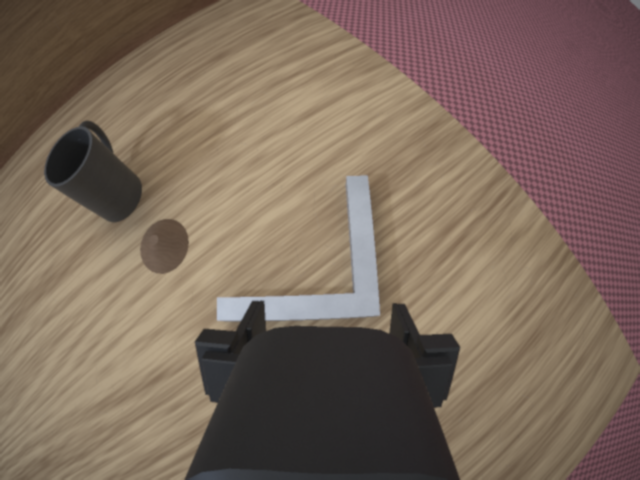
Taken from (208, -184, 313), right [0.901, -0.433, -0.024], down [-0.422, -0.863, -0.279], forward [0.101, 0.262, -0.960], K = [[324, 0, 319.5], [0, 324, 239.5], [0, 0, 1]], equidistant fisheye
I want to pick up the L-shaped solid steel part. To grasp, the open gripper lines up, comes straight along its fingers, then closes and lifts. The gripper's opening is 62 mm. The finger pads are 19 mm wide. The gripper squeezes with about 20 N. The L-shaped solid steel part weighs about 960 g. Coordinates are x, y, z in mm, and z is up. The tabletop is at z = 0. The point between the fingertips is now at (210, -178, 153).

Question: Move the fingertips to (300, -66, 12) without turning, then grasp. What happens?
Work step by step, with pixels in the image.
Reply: Open fingertips: (327, 184) and (387, 186)
Their height above the table: 12 mm
Way in: clear.
The fingers overlap it by 16 mm from their tips.
Width at the pads: 22 mm
Once gripped, the pads press on it head-on.
Weight: about 960 g
Center of mass: (326, 275)
That's more twist than the pads can resist.
Answer: It swings in the fingers, since they grip too far from its center of mass.
